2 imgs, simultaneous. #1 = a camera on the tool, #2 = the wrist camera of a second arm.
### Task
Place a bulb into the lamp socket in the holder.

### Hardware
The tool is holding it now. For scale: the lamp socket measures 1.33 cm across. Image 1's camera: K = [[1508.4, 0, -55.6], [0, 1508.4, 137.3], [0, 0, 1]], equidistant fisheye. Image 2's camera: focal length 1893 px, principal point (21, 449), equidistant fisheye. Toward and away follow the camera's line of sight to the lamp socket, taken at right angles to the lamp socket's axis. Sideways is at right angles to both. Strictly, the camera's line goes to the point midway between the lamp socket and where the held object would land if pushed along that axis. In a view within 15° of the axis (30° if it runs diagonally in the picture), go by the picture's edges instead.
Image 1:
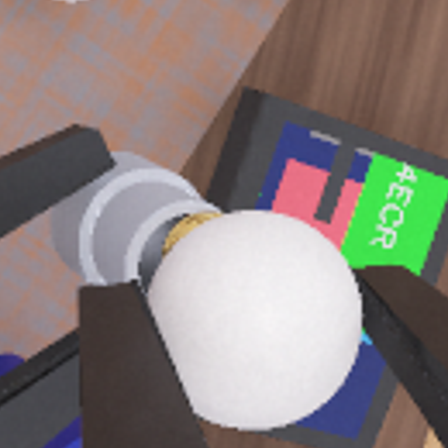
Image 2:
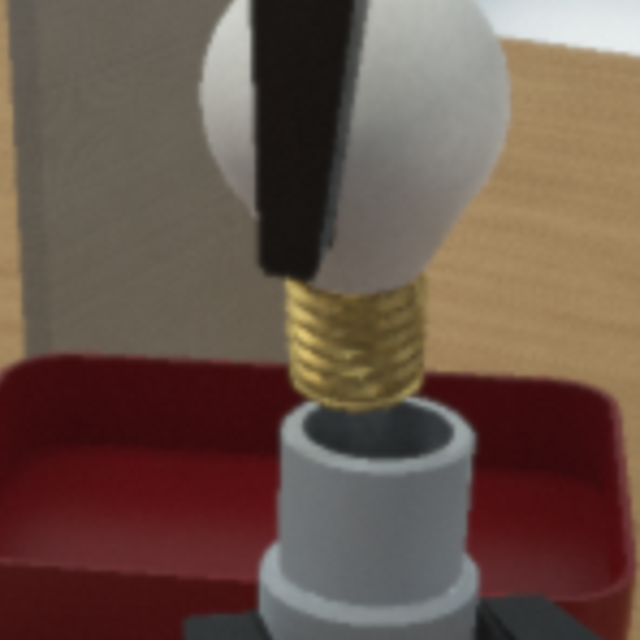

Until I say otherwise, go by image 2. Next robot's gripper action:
Tilt the bulb's rear end 13° away from the viewer, pivoting on its leading end. Shift the bulb 2.1 mm to the right and 1.3 mm toward the viewer. Then push it straight in.
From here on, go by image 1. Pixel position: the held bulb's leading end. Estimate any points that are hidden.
(205, 254)
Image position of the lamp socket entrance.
(185, 263)
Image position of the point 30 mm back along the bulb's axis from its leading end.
(260, 329)
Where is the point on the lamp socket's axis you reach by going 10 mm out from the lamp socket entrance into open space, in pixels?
(217, 283)
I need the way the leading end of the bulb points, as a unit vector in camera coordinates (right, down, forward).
[-0.04, -0.20, 0.98]
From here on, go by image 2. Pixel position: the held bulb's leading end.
(356, 375)
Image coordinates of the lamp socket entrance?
(378, 428)
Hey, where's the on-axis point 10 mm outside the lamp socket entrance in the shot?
(383, 319)
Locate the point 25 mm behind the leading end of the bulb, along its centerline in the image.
(356, 115)
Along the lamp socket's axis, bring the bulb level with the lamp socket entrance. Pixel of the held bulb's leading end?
(354, 421)
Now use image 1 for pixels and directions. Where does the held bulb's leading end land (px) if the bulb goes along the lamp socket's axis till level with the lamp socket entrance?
(191, 246)
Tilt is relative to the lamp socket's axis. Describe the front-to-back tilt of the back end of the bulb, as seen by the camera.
Leaning toward the camera
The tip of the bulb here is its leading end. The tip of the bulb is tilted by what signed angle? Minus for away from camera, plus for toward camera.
-10°
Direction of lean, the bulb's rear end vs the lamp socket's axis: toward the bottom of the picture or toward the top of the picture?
Down
